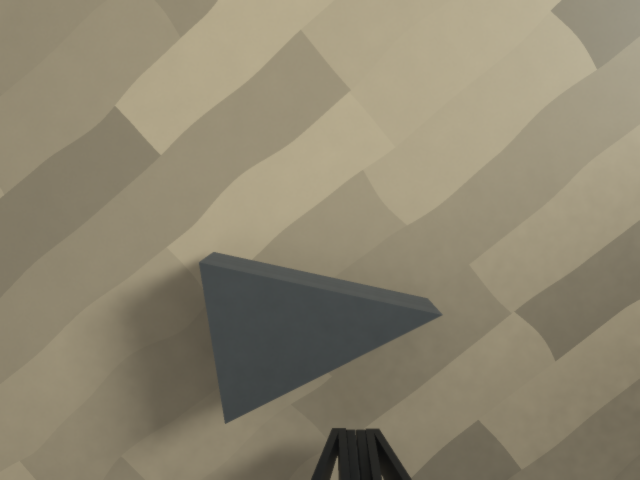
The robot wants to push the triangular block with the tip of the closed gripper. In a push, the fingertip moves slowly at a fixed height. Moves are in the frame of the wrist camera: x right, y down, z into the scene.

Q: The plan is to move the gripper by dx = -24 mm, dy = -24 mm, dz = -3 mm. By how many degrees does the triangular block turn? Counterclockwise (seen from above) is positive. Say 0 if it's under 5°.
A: -33
